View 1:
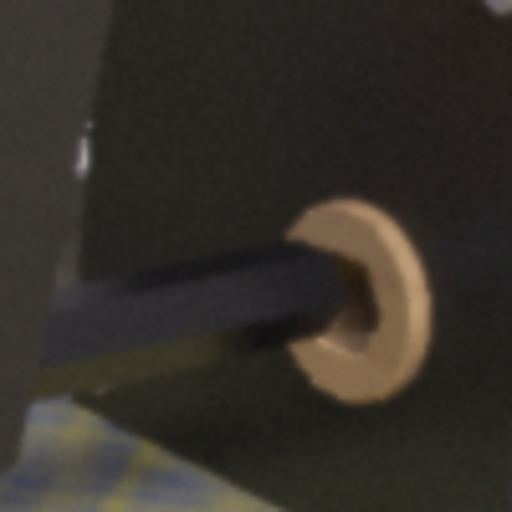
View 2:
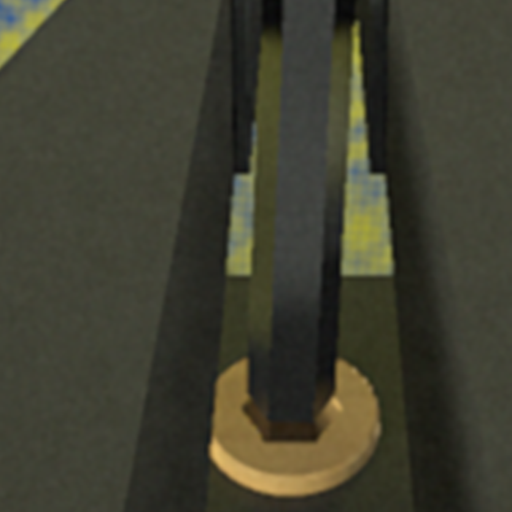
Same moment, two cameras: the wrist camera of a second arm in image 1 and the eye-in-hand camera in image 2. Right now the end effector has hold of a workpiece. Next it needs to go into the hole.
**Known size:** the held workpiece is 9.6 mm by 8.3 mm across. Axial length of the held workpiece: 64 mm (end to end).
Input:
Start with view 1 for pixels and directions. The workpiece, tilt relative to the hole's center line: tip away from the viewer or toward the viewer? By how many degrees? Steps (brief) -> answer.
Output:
If it were straight, the workpiece would be seen about 49° from end-on
It's seen about 53° from end-on
Its rear end leans 53 - 49 = 4° away from the viewer, so its tip points toward the viewer
So: 4 degrees toward
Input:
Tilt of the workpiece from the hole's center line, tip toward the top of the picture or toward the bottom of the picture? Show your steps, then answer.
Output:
Tip at [317, 285]
20 mm back along its center line: [141, 324]
If it were straight, that would be at [148, 315]
The difference has a component of 8.2 px toward the bottom of the picture
At about 11.11 px/mm, that's 8.2 / 11.11 = 0.7 mm
Its rear end leans asin(0.7 / 20) = 2° that way, so its tip points toward the top of the picture
So: up
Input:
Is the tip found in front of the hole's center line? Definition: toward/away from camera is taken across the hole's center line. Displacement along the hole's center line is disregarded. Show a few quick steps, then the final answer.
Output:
View 1: tip at [317, 285], hole at [341, 303]
View 2: tip at [290, 398], hole at [291, 408]
Let g be the gap along the axis, d the offset away from view 1's camera, and s the offset downward in view 1
s ≈ -2.0 mm
In view 1 it looks 1.9 mm out along the axis: 0.75 g + 0.66 d = 1.9
In view 2 it looks -0.1 mm across the axis (right is positive): 0.93 d - 0.38 s = -0.1
Solving: g = 3.3 mm, d = -0.9 mm
So: yes
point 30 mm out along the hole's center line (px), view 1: [86, 349]
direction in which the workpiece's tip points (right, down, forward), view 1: [0.89, -0.15, 0.43]
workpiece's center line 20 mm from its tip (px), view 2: [298, 226]
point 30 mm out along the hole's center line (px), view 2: [290, 162]
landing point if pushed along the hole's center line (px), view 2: [290, 424]
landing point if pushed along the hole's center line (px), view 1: [343, 281]
